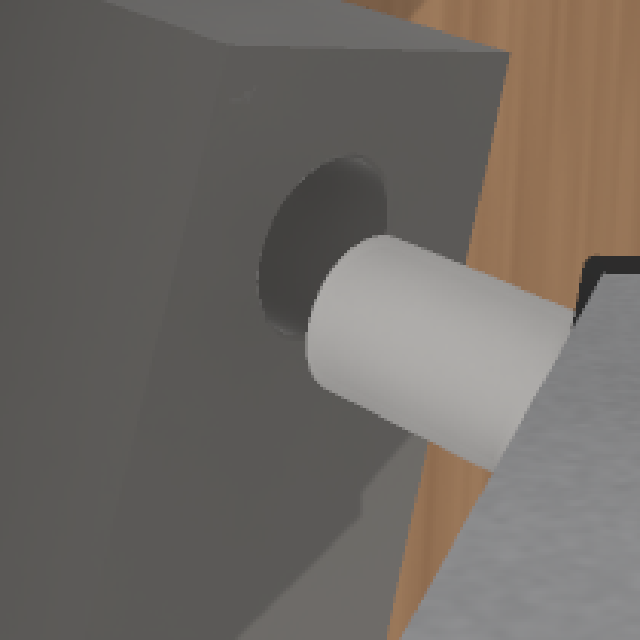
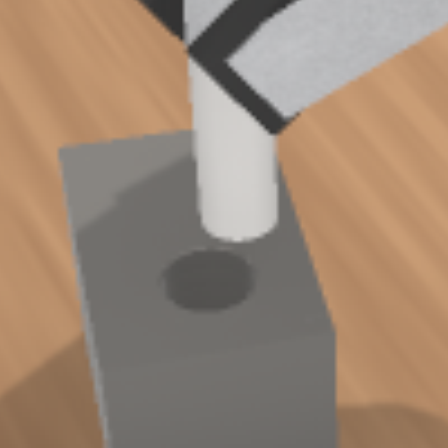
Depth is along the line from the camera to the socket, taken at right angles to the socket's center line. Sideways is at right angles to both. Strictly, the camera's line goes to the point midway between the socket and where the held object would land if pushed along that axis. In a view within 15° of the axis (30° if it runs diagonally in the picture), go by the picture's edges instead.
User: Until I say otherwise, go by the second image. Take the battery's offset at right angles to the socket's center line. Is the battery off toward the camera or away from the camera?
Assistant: away from the camera
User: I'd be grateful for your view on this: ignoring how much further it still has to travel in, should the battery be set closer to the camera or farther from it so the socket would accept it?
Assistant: closer
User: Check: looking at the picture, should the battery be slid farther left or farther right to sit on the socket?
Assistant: Farther left
